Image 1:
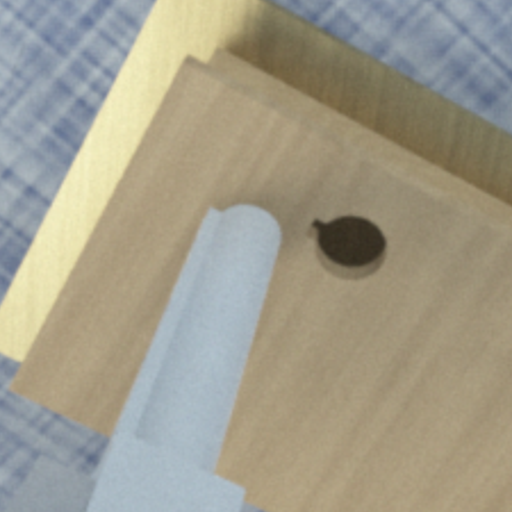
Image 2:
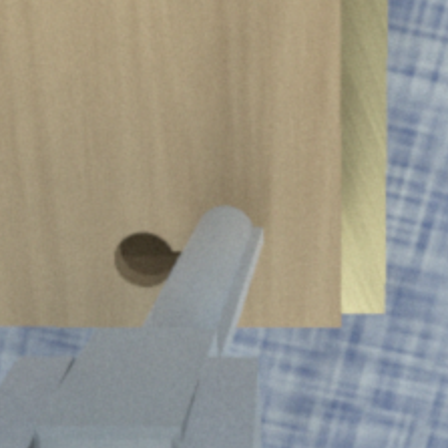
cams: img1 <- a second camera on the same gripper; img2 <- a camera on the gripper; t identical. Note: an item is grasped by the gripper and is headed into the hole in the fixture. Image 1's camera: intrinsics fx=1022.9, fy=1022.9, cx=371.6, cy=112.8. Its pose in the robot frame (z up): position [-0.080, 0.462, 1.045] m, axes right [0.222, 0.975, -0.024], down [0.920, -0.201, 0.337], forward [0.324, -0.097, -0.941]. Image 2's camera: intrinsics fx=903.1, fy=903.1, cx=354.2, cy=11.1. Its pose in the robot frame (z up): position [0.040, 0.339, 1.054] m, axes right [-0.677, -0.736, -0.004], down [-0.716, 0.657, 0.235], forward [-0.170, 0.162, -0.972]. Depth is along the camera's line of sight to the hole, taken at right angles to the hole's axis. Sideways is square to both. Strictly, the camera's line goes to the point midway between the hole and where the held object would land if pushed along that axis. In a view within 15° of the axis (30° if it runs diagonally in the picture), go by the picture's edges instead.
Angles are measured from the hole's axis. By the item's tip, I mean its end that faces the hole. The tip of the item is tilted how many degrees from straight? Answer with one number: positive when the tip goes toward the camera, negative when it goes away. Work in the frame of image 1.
+7°
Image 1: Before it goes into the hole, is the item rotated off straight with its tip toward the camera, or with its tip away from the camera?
It's rotated with its tip toward the camera.
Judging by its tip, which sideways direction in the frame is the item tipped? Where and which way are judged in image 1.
Right
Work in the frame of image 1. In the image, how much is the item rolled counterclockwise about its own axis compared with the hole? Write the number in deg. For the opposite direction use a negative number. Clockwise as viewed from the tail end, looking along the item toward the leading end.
0
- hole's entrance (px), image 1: (351, 248)
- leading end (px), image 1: (247, 234)
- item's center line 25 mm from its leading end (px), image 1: (216, 323)
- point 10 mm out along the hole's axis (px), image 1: (348, 275)
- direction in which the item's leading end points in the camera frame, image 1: [0.08, -0.44, 0.89]
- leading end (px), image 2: (225, 234)
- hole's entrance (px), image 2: (144, 259)
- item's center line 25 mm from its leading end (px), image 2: (203, 283)
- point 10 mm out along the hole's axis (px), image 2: (132, 285)
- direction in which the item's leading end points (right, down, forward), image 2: [0.01, -0.11, 0.99]
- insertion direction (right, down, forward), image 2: [0.00, -0.23, 0.97]
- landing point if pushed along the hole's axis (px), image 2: (225, 231)
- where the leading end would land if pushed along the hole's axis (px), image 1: (247, 231)
